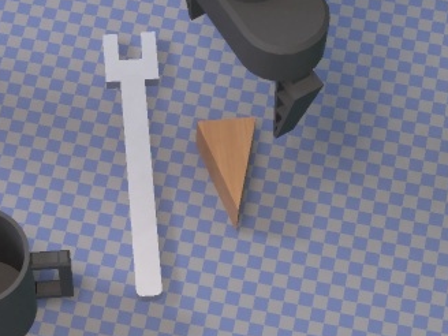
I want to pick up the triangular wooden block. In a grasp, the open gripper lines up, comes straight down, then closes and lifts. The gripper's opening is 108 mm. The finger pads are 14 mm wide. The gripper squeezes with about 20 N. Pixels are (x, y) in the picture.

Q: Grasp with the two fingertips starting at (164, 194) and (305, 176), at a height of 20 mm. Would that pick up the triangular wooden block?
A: Yes.
